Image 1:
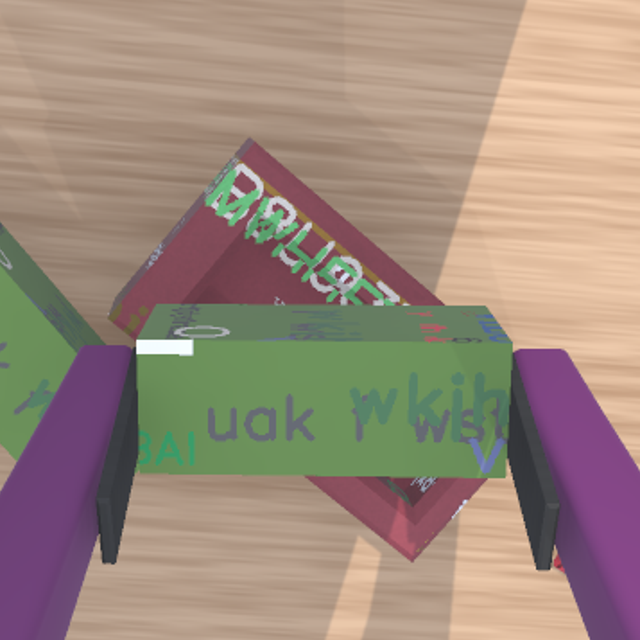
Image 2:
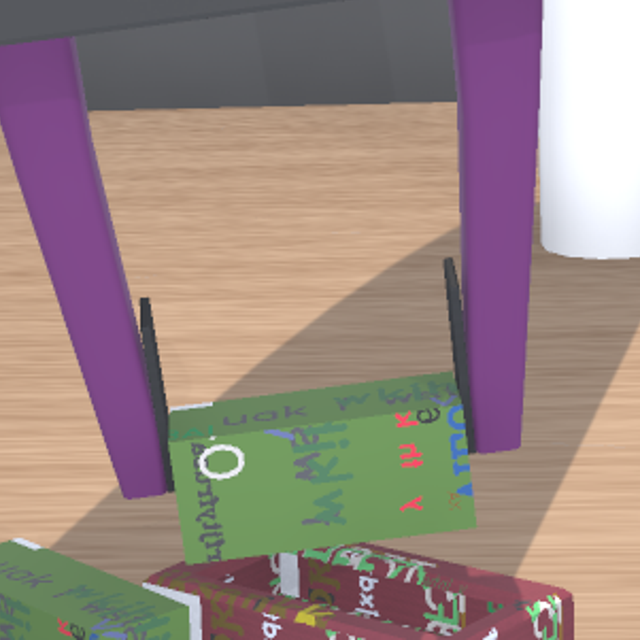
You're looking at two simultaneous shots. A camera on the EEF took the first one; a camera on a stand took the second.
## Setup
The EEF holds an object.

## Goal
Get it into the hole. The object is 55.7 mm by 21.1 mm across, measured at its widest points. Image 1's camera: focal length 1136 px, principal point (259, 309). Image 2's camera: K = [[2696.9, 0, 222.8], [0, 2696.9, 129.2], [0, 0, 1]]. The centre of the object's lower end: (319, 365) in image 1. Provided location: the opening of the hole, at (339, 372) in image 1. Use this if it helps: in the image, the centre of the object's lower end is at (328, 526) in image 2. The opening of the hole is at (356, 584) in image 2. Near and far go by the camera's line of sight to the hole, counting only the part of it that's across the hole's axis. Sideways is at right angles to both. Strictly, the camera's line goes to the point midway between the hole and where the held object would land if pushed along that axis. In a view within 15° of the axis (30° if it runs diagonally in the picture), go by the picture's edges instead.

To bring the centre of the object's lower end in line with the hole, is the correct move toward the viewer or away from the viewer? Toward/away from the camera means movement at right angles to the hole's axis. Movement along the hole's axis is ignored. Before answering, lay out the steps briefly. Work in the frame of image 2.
Image 2: leading end at (328, 526), hole at (356, 584)
Image 1: leading end at (319, 365), hole at (339, 372)
Let g be the gap along the axis, d the offset away from image 2's camera, and s the offset to the right in image 2
s ≈ -5.0 mm
In image 2 it looks 11.2 mm out along the axis: 0.94 g + 0.34 d = 11.2
In image 1 it looks -2.7 mm out along the axis: 0.27 g - 0.84 d + 0.47 s = -2.7
Solving: g = 10.5 mm, d = 3.8 mm
So: Toward
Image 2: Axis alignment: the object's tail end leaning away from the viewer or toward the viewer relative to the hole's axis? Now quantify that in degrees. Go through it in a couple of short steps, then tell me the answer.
If it were straight, the object would be seen about 71° from end-on
It's seen about 69° from end-on
Its tail end leans 71 - 69 = 2° toward the viewer, so its leading end points away from the viewer
So: 2° toward
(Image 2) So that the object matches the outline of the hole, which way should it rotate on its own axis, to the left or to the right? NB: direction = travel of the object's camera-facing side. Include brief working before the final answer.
Across its leading end, its midline runs from (186, 544) to (471, 508)
Matched to the hole, that would run from (219, 507) to (445, 546)
So it's rolled about 40° to the right
So: Left
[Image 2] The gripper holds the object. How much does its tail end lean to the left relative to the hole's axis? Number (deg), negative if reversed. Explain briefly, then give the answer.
Leading end at (328, 526)
20 mm back along its center line: (316, 429)
If it were straight, that would be at (325, 427)
The difference has a component of 9.4 px to the left
At about 5.2 px/mm, that's 9.4 / 5.2 = 1.8 mm
Its tail end leans asin(1.8 / 20) = 5° that way, so its leading end points to the right
So: 5
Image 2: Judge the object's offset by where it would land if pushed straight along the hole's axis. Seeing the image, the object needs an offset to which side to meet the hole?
The right
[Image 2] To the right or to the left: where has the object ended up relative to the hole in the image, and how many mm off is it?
To the left, 5.0 mm
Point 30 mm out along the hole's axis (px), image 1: (364, 419)
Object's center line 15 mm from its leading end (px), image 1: (321, 390)
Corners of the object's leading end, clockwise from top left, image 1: (156, 303), (486, 305), (480, 425), (159, 422)
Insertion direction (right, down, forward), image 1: [-0.06, -0.19, 0.98]
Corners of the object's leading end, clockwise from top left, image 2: (186, 525), (466, 489), (477, 527), (186, 565)
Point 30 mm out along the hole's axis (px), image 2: (351, 434)
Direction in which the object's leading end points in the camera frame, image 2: [0.13, 0.97, 0.21]
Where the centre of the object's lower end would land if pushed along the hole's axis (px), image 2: (330, 578)
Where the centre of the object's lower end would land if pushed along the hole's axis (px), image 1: (313, 351)
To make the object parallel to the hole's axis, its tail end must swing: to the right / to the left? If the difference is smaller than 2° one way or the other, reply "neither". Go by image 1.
Right
